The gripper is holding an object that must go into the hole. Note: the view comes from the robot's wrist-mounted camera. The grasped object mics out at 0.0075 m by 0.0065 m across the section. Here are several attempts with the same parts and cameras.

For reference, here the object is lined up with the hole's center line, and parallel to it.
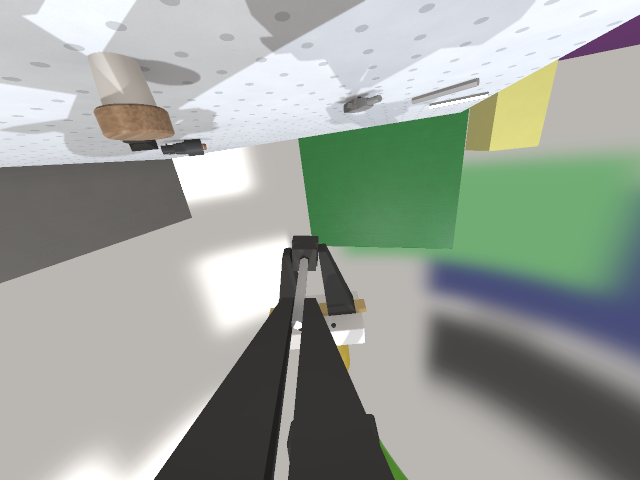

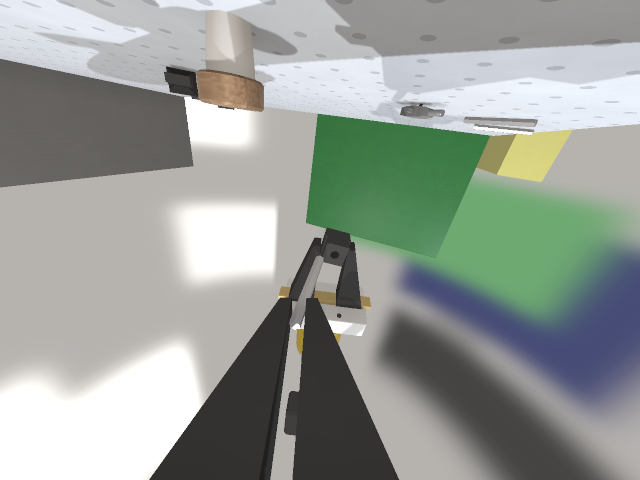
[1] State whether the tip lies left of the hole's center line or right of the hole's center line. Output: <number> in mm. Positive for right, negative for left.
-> -12.7
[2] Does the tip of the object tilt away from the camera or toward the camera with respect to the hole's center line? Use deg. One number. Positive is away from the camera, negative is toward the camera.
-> 2.4
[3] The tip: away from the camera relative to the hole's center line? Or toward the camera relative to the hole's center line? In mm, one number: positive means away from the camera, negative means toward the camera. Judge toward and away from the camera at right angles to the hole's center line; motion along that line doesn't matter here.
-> -3.8
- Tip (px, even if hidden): (319, 258)

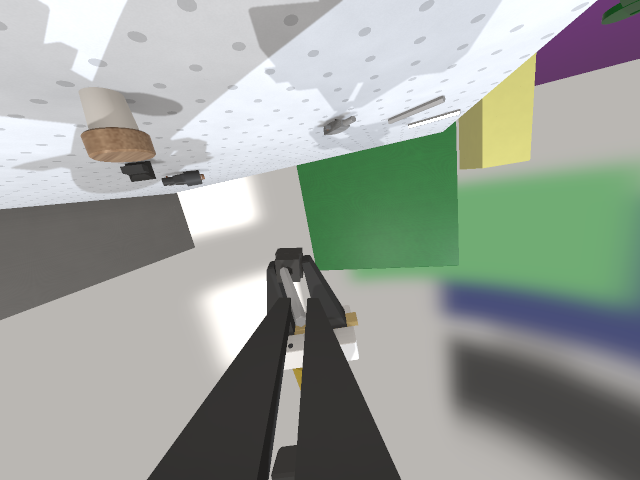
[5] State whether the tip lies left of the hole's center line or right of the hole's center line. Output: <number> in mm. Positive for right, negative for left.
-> -3.3
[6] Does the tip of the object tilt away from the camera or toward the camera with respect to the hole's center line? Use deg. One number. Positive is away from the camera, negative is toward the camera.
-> 7.0
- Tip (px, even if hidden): (283, 270)

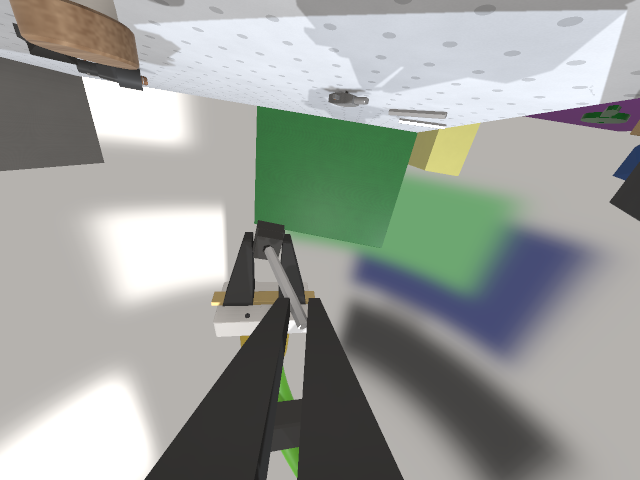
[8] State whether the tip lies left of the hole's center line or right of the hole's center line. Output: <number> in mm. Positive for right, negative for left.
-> 0.7
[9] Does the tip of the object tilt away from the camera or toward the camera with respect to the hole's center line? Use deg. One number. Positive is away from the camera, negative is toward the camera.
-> -8.4
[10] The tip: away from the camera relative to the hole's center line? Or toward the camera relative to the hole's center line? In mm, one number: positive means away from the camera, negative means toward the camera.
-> -3.3
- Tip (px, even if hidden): (268, 249)

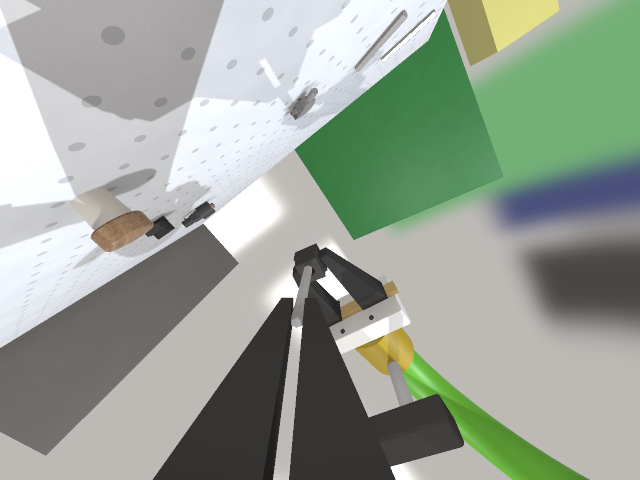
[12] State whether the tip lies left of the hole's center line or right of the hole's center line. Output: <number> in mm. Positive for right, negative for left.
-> -1.9
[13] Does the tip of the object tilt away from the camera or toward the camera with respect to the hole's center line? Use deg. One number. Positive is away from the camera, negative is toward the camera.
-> 7.6
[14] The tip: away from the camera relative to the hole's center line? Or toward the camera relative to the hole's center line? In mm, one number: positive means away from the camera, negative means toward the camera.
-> -4.8
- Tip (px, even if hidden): (308, 268)

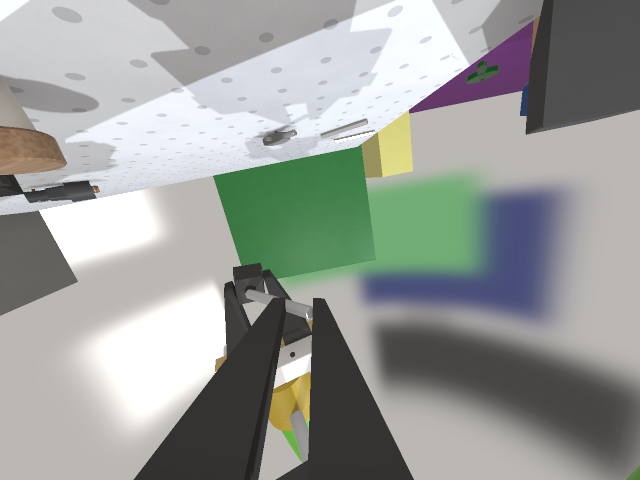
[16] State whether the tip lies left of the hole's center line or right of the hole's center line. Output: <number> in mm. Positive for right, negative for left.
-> -1.4
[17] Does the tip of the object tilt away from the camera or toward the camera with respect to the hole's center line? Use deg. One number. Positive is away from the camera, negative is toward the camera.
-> 12.6
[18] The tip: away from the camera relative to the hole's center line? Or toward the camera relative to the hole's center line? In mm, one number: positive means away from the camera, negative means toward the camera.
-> 1.7
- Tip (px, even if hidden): (249, 293)
